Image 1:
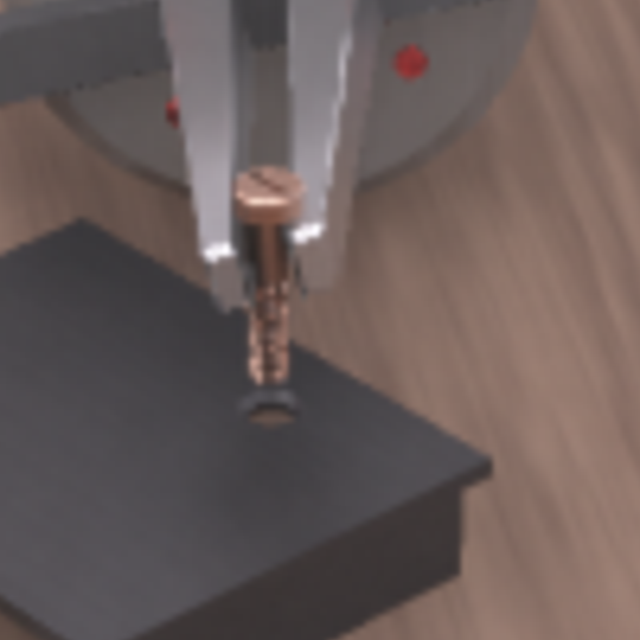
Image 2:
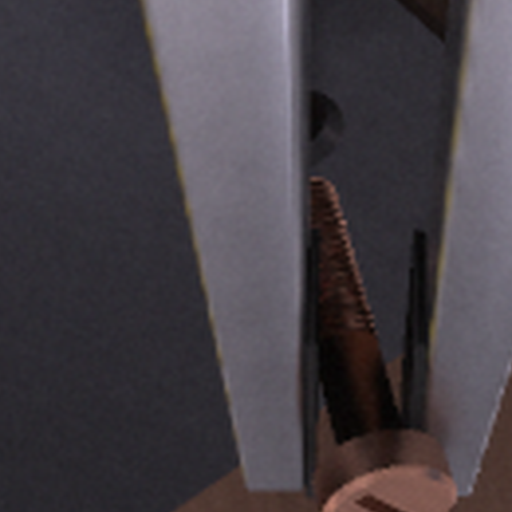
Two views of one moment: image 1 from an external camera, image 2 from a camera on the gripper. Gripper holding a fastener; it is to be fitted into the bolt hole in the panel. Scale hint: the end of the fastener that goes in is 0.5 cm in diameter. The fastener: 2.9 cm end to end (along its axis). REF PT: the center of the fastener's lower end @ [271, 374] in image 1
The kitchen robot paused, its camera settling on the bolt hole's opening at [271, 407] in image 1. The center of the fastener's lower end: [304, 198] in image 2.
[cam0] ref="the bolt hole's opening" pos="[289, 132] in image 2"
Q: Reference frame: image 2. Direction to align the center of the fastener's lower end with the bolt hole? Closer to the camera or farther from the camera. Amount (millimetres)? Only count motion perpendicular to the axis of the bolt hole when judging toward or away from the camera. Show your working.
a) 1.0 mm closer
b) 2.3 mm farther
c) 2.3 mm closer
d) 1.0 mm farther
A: Image 2: tip at [304, 198], bolt hole at [289, 132]
Image 1: tip at [271, 374], bolt hole at [271, 407]
Let g be the gap along the axis, d the offset away from image 2's camera, and s the offset to the right in image 2
s ≈ -0.2 mm
In image 2 it looks 4.9 mm out along the axis: 0.71 g + 0.71 d = 4.9
In image 1 it looks 4.4 mm out along the axis: 0.84 g - 0.53 d + 0.1 s = 4.4
Solving: g = 5.9 mm, d = 1.0 mm
Final answer: a
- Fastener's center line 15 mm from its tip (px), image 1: [269, 277]
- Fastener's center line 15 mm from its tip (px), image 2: [346, 350]
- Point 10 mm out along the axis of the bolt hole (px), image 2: [315, 228]
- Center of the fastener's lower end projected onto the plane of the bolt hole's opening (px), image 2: [289, 143]
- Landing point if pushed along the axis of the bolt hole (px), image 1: [271, 411]
